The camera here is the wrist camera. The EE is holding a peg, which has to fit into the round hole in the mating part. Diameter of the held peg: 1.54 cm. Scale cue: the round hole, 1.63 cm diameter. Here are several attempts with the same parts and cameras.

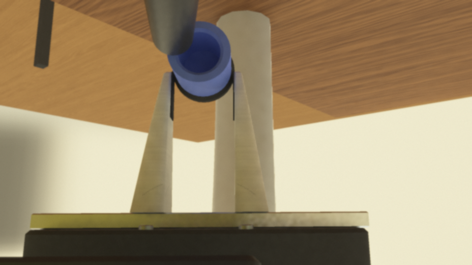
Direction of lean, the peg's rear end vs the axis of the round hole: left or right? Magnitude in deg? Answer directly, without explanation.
Right, 6 deg
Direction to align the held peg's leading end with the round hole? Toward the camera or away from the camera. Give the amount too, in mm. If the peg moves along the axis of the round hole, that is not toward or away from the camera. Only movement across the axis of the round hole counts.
Toward, 8 mm
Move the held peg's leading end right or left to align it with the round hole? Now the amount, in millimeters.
Right, 8 mm
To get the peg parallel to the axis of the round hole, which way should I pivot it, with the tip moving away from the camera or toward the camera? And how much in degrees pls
Toward, 8 deg
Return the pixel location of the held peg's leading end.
(172, 35)
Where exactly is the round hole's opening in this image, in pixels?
(198, 51)
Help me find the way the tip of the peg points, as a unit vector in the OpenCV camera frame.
[-0.15, 0.05, 0.99]

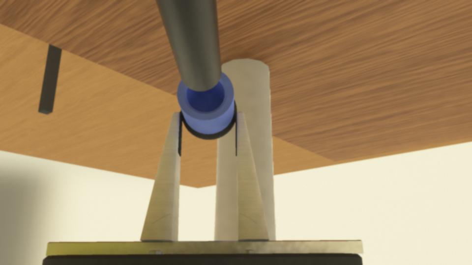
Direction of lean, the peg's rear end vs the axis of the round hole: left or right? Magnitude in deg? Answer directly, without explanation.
0 deg
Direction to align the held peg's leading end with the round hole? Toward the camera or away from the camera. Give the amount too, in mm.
0 mm
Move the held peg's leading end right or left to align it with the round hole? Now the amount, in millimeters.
0 mm
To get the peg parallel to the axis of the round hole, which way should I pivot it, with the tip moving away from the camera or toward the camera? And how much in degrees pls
0 deg
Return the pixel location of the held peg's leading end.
(200, 71)
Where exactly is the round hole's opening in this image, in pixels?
(205, 93)
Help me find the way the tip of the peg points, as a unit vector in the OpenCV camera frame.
[0.00, 0.27, 0.96]

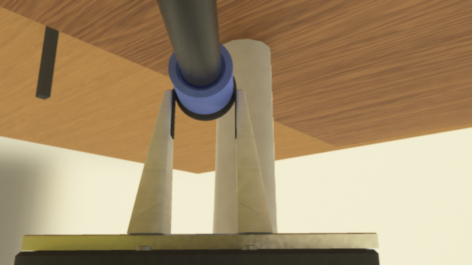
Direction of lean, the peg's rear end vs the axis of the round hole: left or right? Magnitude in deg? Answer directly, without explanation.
0 deg
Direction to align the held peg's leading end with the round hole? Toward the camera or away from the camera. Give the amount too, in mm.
0 mm
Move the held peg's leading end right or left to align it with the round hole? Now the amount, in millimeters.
0 mm
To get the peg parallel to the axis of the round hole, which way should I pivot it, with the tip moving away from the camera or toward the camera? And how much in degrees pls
0 deg
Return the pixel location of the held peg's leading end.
(200, 66)
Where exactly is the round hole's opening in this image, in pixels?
(200, 66)
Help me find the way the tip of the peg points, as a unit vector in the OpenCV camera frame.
[0.00, 0.23, 0.97]

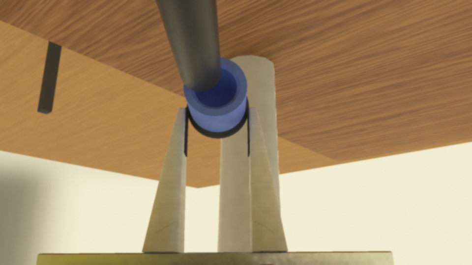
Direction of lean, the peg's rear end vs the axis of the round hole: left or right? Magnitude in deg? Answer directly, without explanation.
0 deg
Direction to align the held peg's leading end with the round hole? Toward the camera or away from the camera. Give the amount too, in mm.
Toward, 5 mm
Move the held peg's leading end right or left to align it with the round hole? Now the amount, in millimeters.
Right, 5 mm
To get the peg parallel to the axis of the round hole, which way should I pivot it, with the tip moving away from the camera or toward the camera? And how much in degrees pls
0 deg
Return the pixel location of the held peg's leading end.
(200, 72)
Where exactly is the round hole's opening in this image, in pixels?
(215, 85)
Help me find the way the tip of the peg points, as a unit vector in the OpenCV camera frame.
[0.00, 0.27, 0.96]

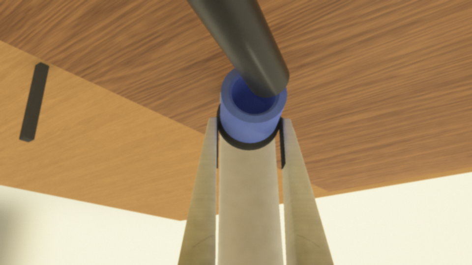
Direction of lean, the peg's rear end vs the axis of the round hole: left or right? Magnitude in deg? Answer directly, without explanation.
Left, 21 deg
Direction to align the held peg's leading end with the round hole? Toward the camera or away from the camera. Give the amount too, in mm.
Toward, 5 mm
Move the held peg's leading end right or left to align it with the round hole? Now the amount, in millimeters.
Left, 4 mm
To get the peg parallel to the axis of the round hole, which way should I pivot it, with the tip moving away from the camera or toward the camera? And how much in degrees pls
Toward, 6 deg
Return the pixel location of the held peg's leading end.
(268, 77)
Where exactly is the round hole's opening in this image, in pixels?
(254, 92)
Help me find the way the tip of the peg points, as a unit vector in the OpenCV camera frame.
[0.32, 0.31, 0.89]

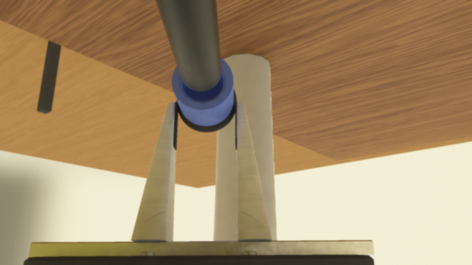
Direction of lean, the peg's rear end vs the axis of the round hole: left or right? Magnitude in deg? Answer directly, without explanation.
0 deg
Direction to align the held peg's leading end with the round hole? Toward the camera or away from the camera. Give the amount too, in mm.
0 mm
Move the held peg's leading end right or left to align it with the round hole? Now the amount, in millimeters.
0 mm
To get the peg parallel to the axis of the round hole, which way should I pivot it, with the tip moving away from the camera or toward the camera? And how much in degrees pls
0 deg
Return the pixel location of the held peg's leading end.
(200, 72)
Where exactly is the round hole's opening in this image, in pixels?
(202, 80)
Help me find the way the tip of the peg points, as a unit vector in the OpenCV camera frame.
[0.00, 0.27, 0.96]
